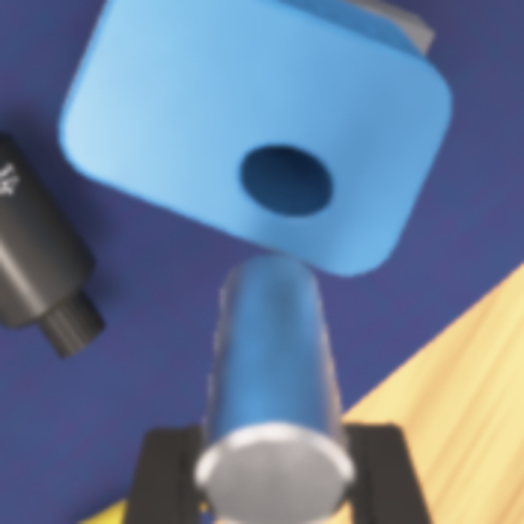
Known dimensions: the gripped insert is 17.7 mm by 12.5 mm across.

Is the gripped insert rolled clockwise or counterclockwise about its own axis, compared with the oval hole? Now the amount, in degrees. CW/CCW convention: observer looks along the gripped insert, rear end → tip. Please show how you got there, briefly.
Across its tip, its midline runs from (229, 288) to (310, 286)
Matched to the oval hole, that would run from (232, 271) to (307, 303)
So it's rolled about 24° counterclockwise
So: counterclockwise, 24°
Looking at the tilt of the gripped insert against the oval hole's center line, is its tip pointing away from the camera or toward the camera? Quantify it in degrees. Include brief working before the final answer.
If it were straight, the gripped insert would be seen about 21° from end-on
It's seen about 13° from end-on
Its rear end leans 21 - 13 = 8° toward the camera, so its tip points away from the camera
So: away, 8°
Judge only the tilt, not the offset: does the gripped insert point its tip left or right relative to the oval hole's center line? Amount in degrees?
right, 1°
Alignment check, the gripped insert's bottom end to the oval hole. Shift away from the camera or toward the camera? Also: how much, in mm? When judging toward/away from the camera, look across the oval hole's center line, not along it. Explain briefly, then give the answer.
Tip at (270, 287), oval hole at (287, 182)
Gap along the axis ≈ 2.6 mm
Pushed straight in, it lands at (269, 282)
Its miss has a component of 96.5 px away from the camera
Scale that way ≈ 5.17 px/mm
Offset = 96.5 / 5.17 = 18.7 mm
So: toward, 18.7 mm
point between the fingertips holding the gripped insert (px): (273, 442)
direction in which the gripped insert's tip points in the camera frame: [0.00, 0.03, 1.00]
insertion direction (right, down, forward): [-0.04, -0.11, 0.99]
